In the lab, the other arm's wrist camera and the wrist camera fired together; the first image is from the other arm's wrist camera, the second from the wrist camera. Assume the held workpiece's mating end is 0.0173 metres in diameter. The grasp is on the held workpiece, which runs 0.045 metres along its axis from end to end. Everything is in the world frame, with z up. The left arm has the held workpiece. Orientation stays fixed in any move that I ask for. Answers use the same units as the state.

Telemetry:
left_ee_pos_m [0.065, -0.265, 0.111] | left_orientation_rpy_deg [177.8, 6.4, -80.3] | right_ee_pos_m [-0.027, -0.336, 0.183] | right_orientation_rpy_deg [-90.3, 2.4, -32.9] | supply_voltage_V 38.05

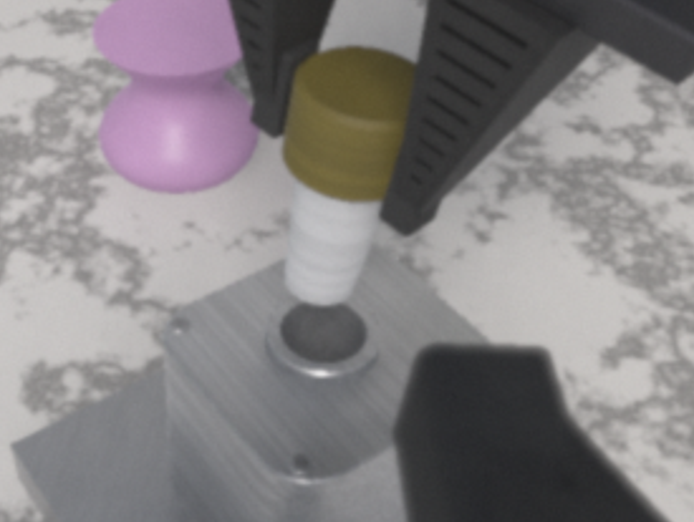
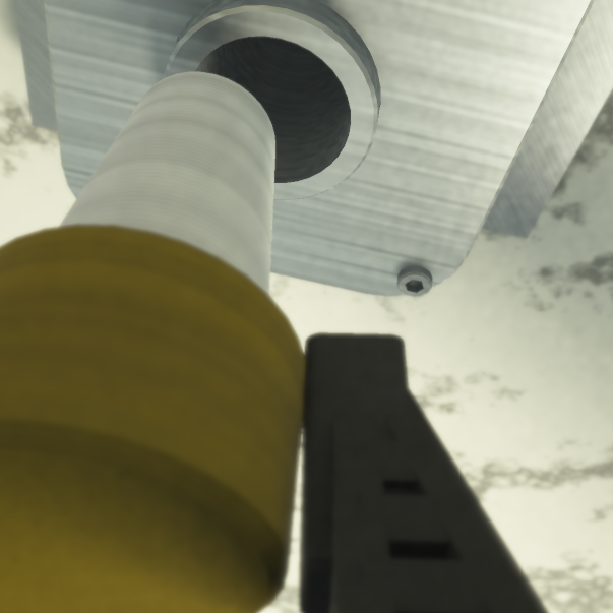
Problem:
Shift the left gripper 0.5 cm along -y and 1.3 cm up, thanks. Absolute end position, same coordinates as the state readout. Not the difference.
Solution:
[0.065, -0.270, 0.124]
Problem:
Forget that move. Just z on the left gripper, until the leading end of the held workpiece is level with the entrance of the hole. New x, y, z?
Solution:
[0.065, -0.265, 0.102]
